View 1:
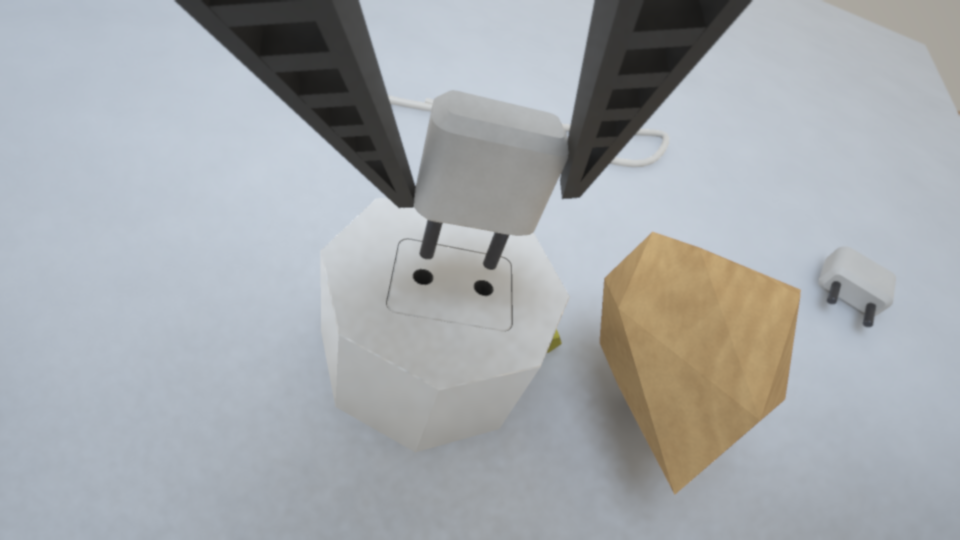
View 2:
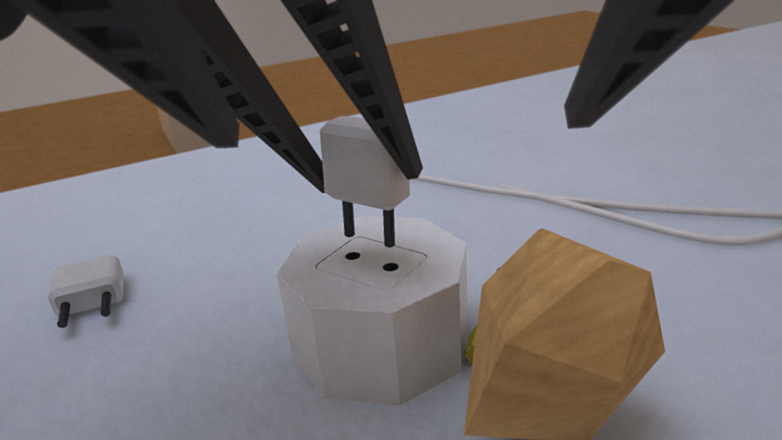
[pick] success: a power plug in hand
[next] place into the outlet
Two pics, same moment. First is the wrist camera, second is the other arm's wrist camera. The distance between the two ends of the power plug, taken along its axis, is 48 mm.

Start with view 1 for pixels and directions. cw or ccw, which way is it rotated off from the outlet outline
ccw
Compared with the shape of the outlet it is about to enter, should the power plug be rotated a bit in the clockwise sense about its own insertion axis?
Yes
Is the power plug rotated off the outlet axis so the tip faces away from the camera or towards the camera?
towards
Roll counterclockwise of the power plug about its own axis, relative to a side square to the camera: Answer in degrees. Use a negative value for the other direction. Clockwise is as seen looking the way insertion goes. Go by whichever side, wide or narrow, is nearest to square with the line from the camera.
+13
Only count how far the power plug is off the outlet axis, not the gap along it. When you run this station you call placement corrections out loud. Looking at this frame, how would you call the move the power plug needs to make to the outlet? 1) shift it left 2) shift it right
2
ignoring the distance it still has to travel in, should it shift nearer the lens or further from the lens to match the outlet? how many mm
nearer the lens, 1 mm
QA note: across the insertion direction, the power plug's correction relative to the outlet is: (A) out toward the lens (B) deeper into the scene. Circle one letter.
A
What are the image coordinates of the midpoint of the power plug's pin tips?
(458, 260)
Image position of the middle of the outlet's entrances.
(453, 282)
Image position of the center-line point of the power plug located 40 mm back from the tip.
(496, 144)
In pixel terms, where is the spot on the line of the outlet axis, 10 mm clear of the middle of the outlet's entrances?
(460, 261)
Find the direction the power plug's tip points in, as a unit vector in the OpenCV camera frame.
[-0.26, 0.68, 0.69]
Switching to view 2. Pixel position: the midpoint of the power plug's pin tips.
(369, 240)
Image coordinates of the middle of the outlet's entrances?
(371, 261)
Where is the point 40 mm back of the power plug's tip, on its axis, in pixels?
(364, 144)
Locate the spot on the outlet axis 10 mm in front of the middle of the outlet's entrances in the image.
(369, 239)
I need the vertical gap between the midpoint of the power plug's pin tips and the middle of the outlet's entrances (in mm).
9 mm
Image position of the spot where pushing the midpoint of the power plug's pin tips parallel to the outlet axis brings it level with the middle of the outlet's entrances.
(371, 260)
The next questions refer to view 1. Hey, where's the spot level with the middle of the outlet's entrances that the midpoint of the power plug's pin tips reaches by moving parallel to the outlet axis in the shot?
(452, 280)
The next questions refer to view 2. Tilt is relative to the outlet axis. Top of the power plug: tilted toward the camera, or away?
Away
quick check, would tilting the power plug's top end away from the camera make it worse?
yes
